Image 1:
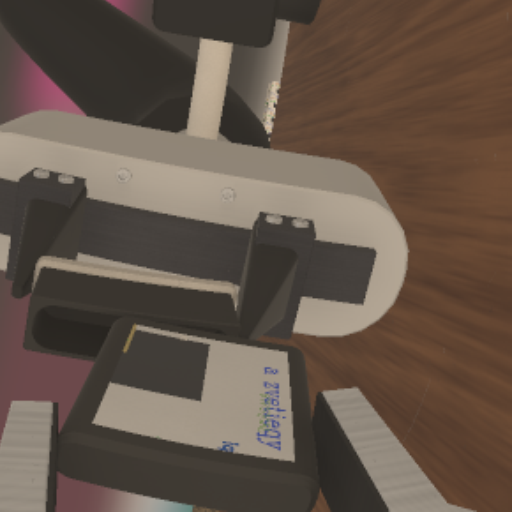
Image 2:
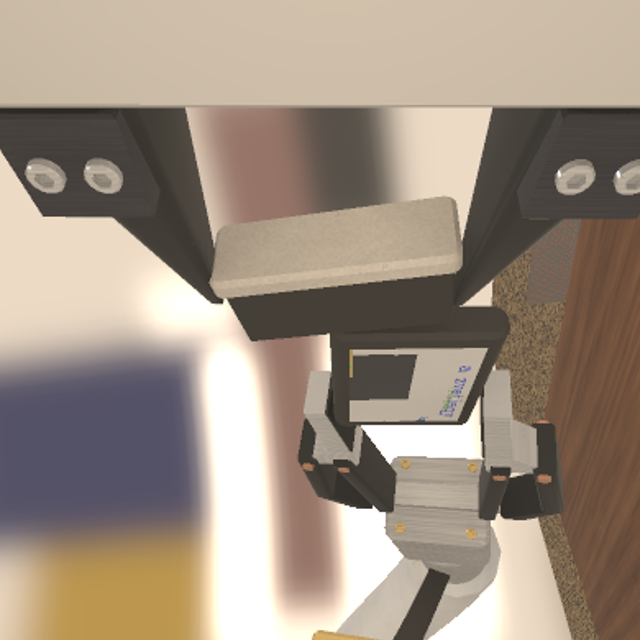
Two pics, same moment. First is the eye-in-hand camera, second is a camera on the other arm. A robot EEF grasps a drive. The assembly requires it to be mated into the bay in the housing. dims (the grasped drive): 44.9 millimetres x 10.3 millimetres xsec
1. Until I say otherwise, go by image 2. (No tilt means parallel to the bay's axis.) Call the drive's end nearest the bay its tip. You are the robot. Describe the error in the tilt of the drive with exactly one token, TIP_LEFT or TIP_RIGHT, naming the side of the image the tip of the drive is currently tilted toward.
TIP_RIGHT
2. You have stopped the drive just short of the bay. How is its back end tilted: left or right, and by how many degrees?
Left, 9°
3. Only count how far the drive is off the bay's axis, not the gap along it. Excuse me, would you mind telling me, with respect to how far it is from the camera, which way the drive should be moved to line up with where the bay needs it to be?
Farther from the camera
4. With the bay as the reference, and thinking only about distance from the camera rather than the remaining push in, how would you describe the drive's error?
Closer to the camera than the target
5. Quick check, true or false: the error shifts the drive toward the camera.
True
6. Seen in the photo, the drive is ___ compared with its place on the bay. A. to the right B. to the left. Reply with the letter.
A
